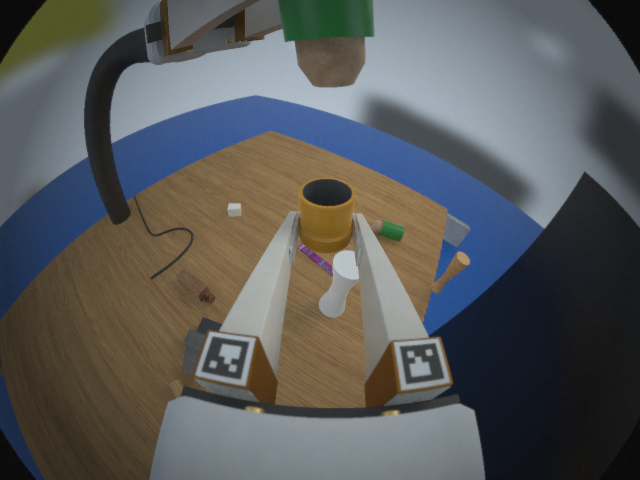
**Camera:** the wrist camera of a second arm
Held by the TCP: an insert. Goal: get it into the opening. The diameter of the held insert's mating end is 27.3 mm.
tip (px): [333, 83]
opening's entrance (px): [327, 191]
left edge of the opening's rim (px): [303, 190]
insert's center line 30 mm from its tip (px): [327, 16]
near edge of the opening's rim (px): [326, 205]
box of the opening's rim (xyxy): [303, 179, 351, 205]
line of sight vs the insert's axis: 78°
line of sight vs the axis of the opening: 57°
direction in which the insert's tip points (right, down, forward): [0.10, 0.60, 0.79]
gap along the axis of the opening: 6.1 cm
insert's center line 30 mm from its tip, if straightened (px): [335, 17]
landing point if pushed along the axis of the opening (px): [328, 196]
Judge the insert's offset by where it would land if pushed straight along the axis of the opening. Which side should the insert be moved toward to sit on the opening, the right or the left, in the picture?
left
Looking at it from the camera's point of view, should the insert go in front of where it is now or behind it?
behind
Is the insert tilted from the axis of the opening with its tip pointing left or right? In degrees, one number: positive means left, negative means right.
-6
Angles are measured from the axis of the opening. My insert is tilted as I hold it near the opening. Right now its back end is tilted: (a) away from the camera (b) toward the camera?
b
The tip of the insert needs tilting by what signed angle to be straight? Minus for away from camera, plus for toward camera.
+6°
